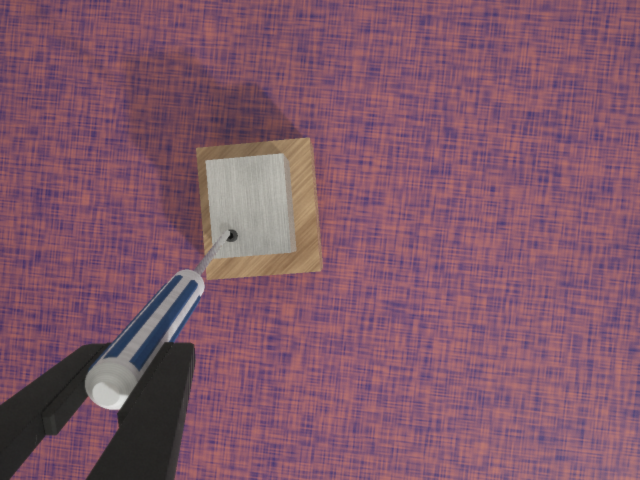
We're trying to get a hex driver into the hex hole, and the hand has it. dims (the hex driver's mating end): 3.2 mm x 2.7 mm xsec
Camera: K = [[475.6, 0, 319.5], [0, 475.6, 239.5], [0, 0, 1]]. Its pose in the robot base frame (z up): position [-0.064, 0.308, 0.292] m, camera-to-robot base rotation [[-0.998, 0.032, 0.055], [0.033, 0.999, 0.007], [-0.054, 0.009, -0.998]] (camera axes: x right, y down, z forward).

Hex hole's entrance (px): (230, 235)
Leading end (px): (227, 232)
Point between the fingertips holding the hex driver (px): (141, 350)
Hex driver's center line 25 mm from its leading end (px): (217, 246)
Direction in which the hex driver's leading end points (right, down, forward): [-0.01, -0.25, 0.97]
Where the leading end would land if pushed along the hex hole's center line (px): (233, 233)

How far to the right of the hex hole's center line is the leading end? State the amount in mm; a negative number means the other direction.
1.6

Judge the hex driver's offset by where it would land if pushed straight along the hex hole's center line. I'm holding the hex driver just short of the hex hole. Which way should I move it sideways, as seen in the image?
Left.

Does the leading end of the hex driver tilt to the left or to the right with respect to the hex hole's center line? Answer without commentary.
Left

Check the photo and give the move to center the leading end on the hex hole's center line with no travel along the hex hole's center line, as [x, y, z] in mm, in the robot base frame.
[1.7, 1.4, 0.0]

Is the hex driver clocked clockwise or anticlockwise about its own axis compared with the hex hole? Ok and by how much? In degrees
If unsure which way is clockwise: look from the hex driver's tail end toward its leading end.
Unclear from this view: probably between 25.0° clockwise and 14.0° anticlockwise. A closer look or another angle would help.

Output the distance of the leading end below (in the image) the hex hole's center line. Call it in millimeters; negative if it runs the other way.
-1.4

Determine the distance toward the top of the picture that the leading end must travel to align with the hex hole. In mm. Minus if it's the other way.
-1.4

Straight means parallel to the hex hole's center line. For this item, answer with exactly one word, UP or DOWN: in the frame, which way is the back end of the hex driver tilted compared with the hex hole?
DOWN

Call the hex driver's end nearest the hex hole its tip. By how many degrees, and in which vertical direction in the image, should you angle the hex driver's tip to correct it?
14.0° down

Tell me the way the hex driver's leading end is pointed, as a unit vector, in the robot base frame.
[0.06, -0.24, -0.97]

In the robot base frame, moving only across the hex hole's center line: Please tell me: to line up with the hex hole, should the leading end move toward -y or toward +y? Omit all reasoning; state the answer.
+y
